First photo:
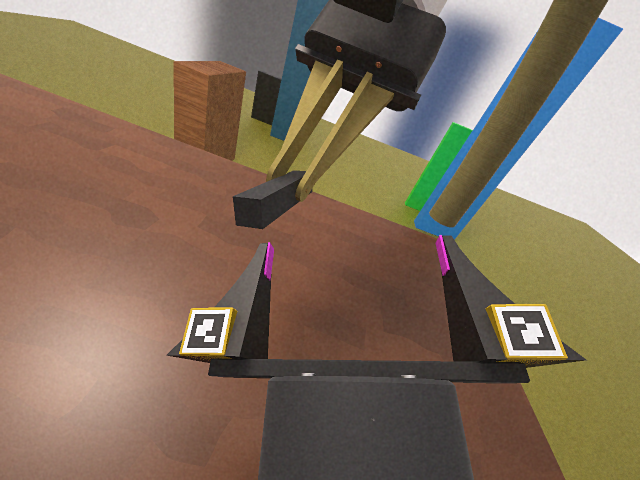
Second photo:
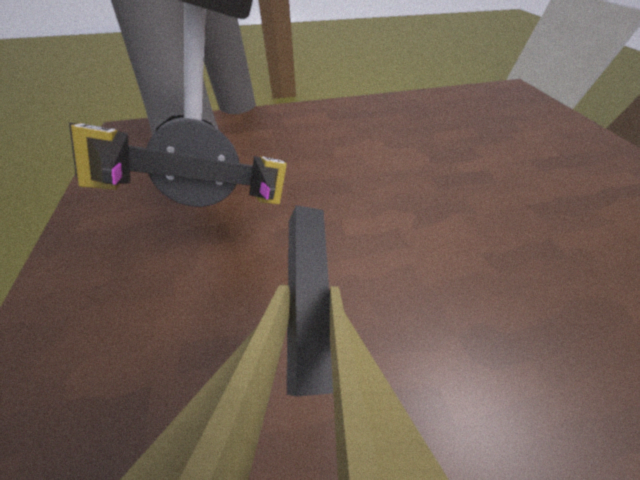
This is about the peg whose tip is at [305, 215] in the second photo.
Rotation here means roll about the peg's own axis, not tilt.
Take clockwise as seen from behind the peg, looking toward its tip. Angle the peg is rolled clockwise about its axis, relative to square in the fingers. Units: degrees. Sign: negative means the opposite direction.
20
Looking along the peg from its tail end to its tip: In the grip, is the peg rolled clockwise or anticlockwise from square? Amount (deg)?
Clockwise, 20 degrees
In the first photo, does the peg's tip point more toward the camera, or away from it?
Toward
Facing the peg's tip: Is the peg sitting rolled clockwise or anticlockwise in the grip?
Anticlockwise
